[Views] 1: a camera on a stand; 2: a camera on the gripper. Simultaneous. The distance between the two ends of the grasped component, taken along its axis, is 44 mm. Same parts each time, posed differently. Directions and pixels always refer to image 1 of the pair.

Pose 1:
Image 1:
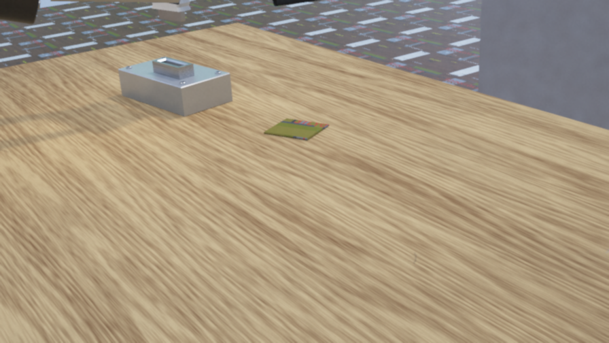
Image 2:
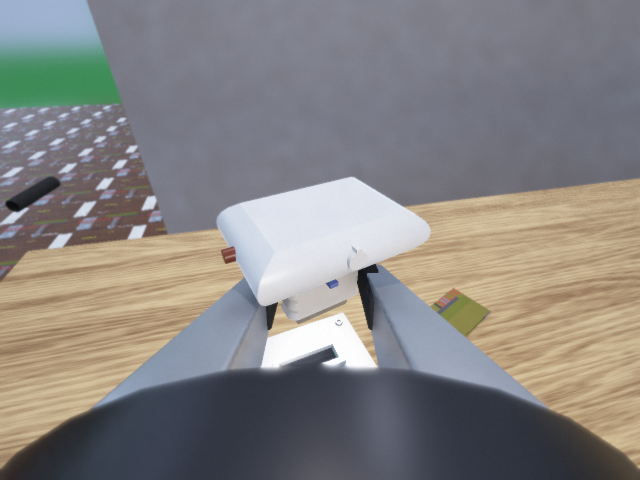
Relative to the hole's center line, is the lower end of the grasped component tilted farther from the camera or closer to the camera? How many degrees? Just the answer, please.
Closer, 1°
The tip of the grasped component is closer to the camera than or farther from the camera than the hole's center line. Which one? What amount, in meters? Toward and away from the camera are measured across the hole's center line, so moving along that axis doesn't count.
Closer, 0.0040 m
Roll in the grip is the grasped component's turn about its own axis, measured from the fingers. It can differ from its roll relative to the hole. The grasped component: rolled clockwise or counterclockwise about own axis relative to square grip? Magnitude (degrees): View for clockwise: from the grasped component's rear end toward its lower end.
Counterclockwise, 30°
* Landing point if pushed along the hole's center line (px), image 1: [177, 63]
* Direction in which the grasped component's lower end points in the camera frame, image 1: [0.04, 0.92, 0.38]
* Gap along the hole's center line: 0.0285 m

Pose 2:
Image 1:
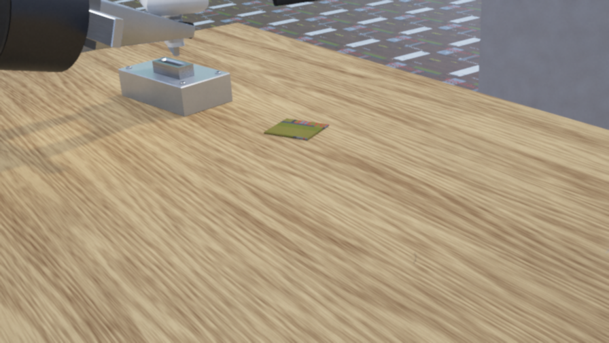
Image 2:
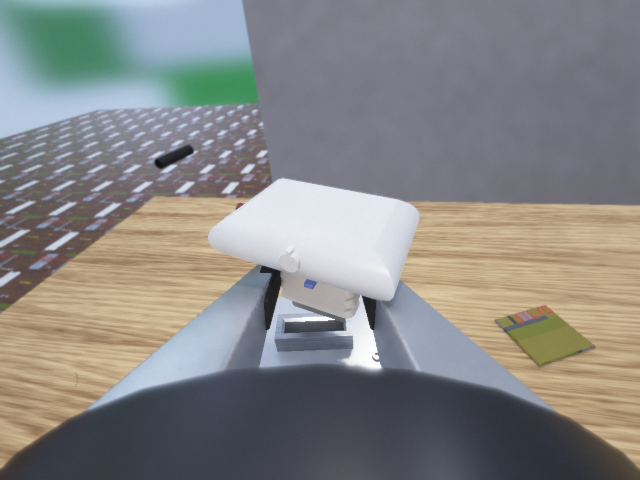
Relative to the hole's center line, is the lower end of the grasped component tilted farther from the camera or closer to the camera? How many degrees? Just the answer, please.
Farther, 3°
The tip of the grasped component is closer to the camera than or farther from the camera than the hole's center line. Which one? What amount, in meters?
Closer, 0.0023 m
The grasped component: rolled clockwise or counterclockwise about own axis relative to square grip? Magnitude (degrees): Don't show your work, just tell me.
Clockwise, 24°
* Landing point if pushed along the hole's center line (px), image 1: [175, 62]
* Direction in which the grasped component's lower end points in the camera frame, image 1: [0.00, 0.90, 0.44]
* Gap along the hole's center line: 0.0075 m

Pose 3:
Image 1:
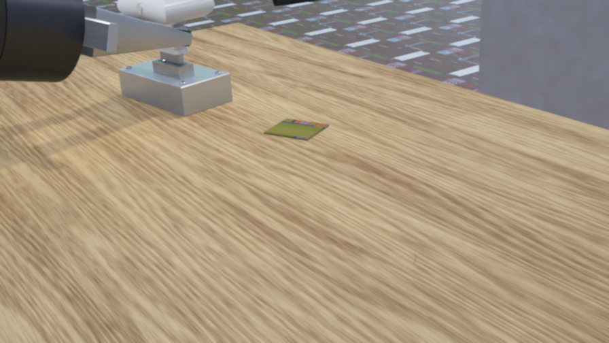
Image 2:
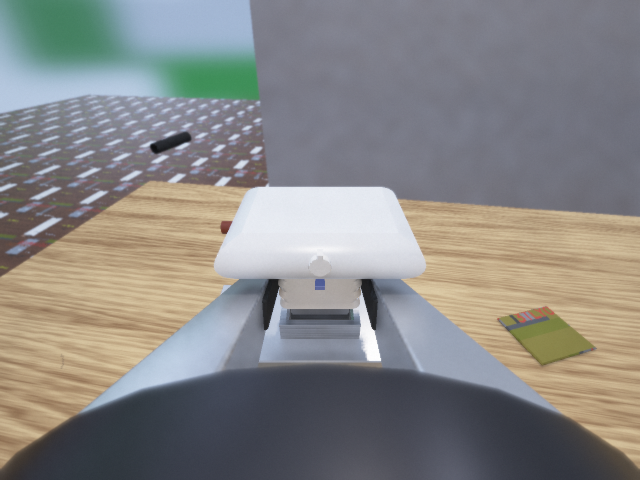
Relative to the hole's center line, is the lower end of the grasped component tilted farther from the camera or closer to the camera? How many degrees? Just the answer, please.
0°
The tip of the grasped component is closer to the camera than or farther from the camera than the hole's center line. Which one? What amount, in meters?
0.0000 m
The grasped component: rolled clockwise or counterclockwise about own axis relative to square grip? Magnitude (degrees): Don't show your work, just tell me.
0°
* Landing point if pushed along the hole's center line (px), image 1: [172, 62]
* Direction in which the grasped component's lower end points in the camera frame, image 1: [0.05, 0.92, 0.39]
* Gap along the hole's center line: 0.0009 m

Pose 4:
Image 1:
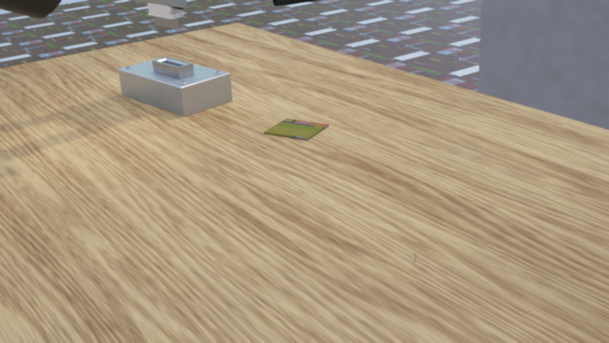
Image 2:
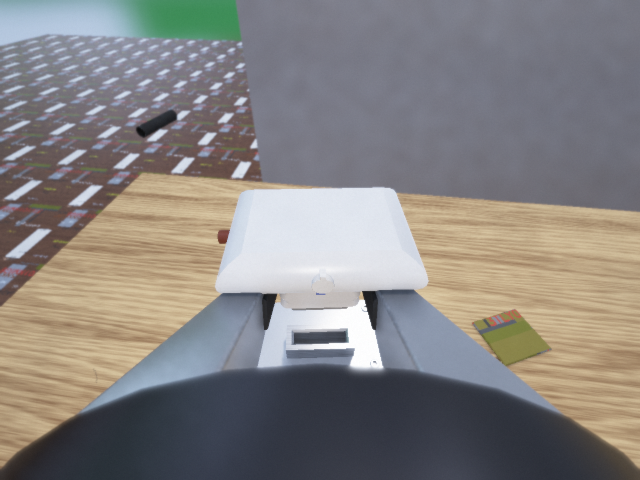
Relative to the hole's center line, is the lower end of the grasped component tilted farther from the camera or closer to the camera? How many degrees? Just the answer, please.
0°
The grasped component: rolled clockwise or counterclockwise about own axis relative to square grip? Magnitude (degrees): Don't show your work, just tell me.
Counterclockwise, 2°
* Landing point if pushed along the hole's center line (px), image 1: [171, 62]
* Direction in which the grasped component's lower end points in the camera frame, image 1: [0.05, 0.92, 0.39]
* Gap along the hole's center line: 0.0239 m

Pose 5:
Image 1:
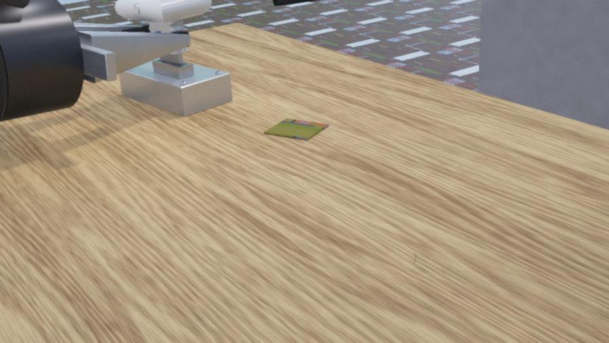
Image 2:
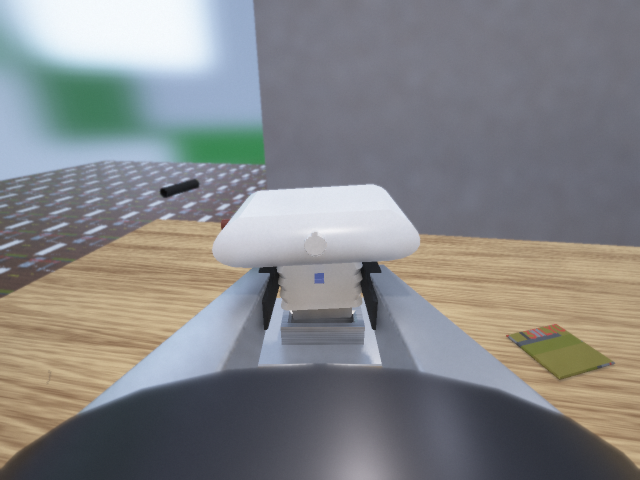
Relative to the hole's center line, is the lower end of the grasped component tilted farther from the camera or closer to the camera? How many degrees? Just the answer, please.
Closer, 2°
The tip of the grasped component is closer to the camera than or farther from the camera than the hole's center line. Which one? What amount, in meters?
Closer, 0.0003 m
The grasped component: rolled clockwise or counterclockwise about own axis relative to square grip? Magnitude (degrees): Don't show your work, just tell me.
0°
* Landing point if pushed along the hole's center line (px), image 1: [171, 62]
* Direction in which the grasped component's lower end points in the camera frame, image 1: [0.09, 0.93, 0.36]
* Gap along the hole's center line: 0.0007 m

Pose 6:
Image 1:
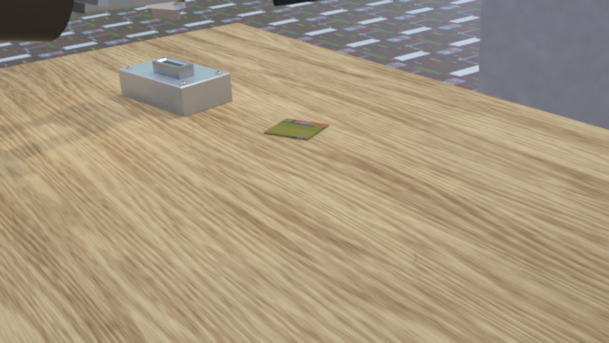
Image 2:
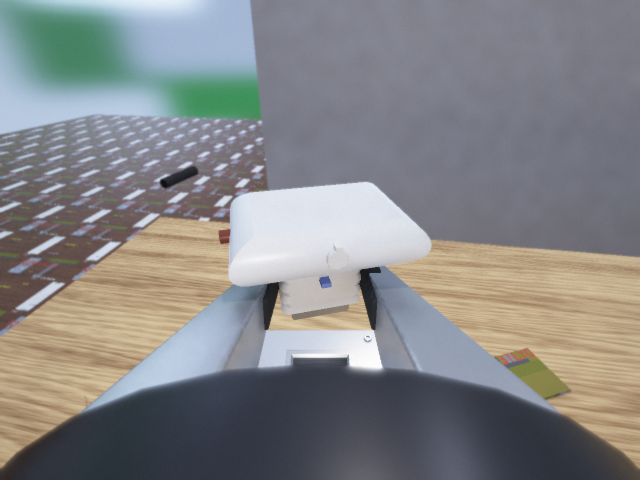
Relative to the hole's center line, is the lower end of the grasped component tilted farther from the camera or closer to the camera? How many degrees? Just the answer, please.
0°
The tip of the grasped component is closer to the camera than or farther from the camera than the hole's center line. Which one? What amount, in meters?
Closer, 0.0001 m
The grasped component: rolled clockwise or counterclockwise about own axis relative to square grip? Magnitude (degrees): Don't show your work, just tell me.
Counterclockwise, 14°
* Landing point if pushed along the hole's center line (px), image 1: [172, 62]
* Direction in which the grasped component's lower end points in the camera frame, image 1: [0.05, 0.92, 0.39]
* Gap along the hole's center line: 0.0290 m
